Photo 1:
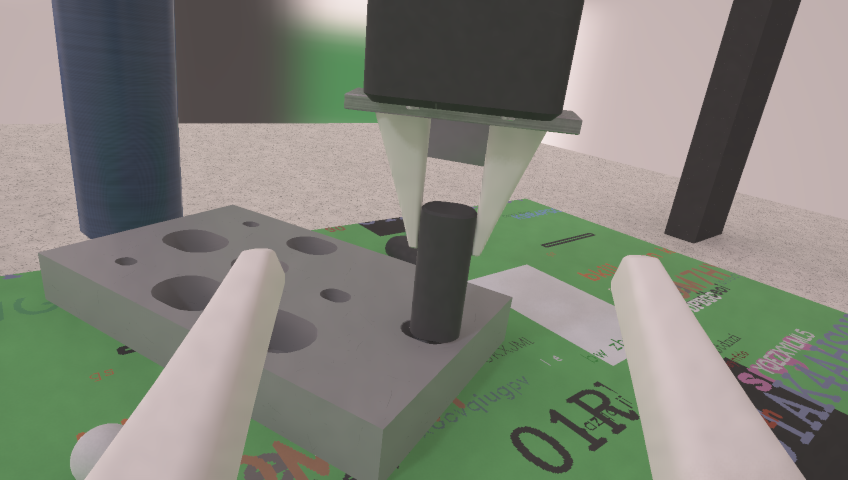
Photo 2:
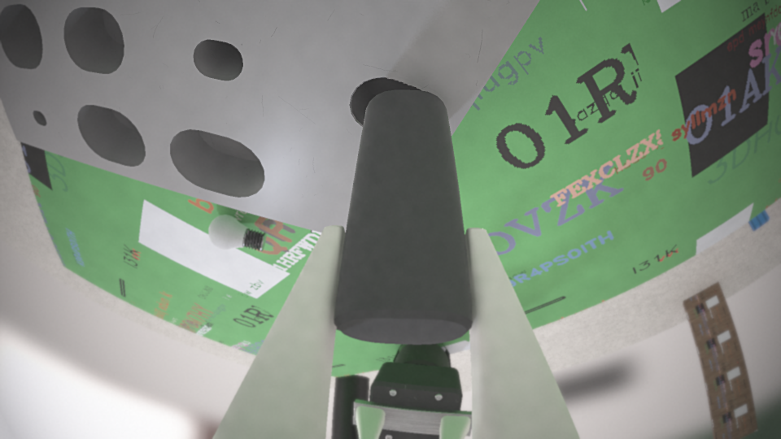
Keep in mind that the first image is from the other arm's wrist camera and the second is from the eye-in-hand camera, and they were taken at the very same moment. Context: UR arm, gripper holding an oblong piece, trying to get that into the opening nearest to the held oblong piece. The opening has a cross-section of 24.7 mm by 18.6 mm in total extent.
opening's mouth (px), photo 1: x=425, y=330
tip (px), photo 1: x=434, y=332
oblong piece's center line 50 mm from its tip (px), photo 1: x=446, y=236
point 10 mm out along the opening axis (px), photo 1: x=428, y=312
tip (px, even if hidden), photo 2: x=406, y=114
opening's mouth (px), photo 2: x=392, y=109
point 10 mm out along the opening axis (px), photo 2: x=391, y=128
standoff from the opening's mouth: 0.6 mm
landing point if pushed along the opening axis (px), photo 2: x=406, y=113
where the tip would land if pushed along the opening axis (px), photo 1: x=434, y=333
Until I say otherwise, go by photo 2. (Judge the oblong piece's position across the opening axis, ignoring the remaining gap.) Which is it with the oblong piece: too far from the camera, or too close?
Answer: Too far from the camera, 1.1 mm.
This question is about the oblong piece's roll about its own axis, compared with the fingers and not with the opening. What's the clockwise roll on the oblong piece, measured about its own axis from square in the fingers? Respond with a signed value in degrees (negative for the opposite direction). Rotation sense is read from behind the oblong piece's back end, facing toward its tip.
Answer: 0.0
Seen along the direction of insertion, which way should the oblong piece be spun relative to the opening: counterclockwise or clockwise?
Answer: It should be spun clockwise.
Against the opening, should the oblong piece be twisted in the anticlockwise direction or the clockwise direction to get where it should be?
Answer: clockwise
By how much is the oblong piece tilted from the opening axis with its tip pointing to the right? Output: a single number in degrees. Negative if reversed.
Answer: 0.6
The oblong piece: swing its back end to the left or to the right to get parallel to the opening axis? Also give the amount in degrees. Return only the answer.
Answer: right, 0.6°
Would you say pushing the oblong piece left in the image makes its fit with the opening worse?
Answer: No
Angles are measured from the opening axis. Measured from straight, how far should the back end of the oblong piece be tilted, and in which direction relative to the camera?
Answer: 2.8°, toward the camera
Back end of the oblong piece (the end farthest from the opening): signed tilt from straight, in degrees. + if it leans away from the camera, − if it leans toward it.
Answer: 2.8°
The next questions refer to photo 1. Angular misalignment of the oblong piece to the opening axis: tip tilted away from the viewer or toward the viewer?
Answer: away
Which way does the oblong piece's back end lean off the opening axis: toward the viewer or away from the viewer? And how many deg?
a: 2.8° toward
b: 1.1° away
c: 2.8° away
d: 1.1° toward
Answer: a
